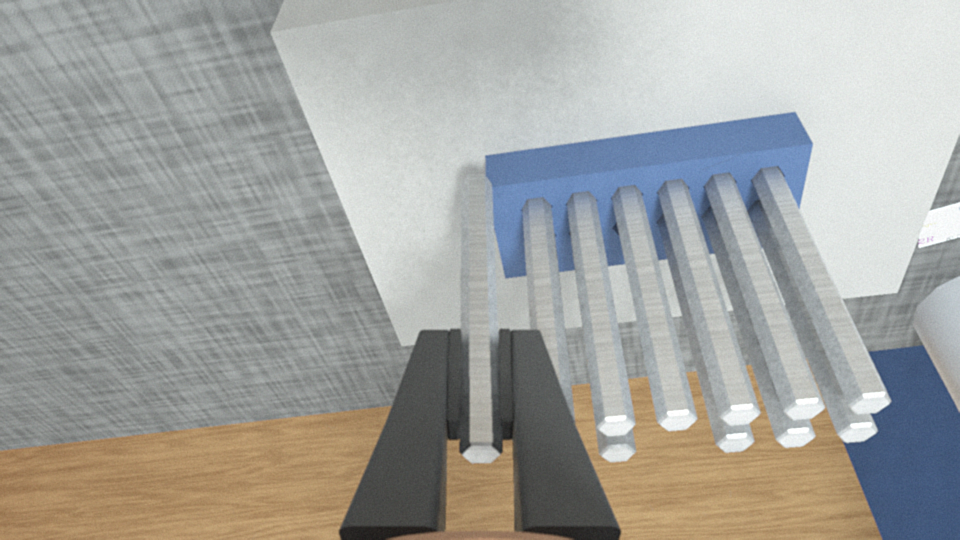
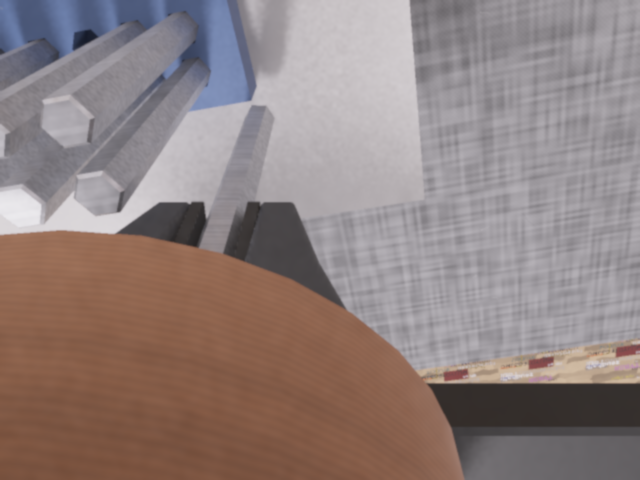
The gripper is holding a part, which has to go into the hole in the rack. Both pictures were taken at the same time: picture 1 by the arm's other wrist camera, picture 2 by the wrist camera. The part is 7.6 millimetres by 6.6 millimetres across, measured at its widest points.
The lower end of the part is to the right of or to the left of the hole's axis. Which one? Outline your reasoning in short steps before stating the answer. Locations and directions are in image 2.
Tip at (260, 117), hole at (88, 46)
Gap along the axis ≈ 2.4 mm
Pushed straight in, it lands at (260, 114)
Its miss has a component of 162.6 px right
Scale that way ≈ 4.01 px/mm
Offset = 162.6 / 4.01 = 40.5 mm
Answer: right
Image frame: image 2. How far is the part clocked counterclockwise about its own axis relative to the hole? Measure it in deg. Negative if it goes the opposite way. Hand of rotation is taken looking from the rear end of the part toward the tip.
-10
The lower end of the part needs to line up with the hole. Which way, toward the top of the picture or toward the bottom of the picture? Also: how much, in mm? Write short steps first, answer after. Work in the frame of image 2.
Tip at (260, 117), hole at (88, 46)
Gap along the axis ≈ 2.4 mm
Pushed straight in, it lands at (260, 114)
Its miss has a component of 68.4 px toward the bottom of the picture
Scale that way ≈ 4.09 px/mm
Offset = 68.4 / 4.09 = 16.7 mm
Answer: 16.7 mm up
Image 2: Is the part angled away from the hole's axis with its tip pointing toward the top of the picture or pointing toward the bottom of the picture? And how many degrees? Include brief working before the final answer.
Tip at (260, 117)
50 mm back along its center line: (228, 218)
If it were straight, that would be at (231, 211)
The difference has a component of 7.1 px toward the bottom of the picture
At about 5.07 px/mm, that's 7.1 / 5.07 = 1.4 mm
Its rear end leans asin(1.4 / 50) = 2° that way, so its tip points toward the top of the picture
Answer: 2° up
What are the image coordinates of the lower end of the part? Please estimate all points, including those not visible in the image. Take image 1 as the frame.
(476, 183)
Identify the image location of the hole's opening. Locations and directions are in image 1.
(627, 226)
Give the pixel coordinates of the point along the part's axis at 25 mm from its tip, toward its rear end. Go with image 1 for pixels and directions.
(477, 252)
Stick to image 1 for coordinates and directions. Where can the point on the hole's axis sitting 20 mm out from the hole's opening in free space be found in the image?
(639, 280)
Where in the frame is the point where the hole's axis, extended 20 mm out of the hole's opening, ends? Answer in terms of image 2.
(52, 66)
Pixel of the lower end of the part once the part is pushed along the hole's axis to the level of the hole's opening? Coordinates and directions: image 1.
(476, 177)
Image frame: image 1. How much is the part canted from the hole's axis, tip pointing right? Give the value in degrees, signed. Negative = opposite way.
-1
